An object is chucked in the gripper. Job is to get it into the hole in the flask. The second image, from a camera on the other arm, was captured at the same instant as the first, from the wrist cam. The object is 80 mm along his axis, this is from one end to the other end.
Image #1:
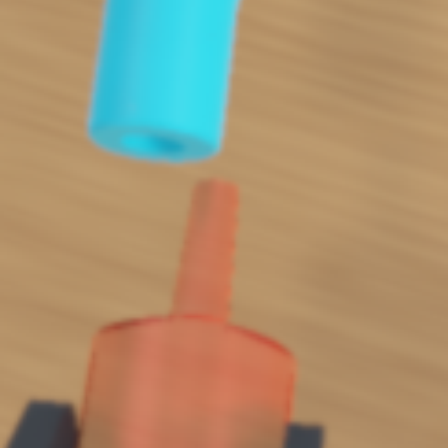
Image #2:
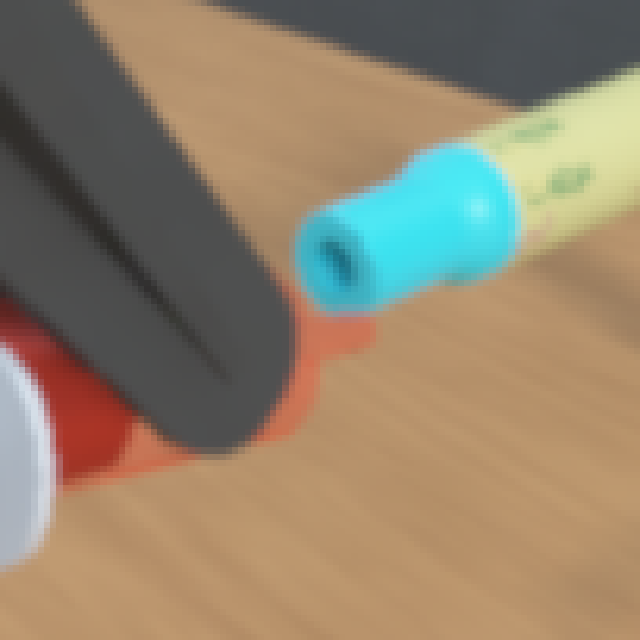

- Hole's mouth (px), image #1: (153,144)
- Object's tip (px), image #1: (216,188)
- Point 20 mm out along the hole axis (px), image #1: (127,345)
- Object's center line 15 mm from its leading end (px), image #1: (198,328)
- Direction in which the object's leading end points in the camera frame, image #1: [0.08, -0.85, 0.52]
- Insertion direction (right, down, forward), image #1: [0.08, -0.93, 0.36]
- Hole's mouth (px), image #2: (334,267)
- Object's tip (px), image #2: (361,329)
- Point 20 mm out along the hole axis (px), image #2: (212,318)
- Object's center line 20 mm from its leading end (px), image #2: (239,354)
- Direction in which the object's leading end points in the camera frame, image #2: [0.70, -0.20, 0.68]
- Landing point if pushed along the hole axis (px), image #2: (376,322)
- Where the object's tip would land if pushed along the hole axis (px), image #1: (219,164)

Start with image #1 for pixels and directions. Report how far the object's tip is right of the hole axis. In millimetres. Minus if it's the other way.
7

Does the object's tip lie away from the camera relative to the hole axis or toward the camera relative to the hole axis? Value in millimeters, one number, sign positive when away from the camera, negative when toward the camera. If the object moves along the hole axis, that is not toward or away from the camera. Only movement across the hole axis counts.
5

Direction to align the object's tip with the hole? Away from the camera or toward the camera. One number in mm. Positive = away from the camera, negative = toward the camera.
-5

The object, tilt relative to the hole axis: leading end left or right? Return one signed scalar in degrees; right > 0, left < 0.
1

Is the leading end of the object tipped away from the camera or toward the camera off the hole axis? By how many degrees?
10° away

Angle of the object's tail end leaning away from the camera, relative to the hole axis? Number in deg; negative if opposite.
-10
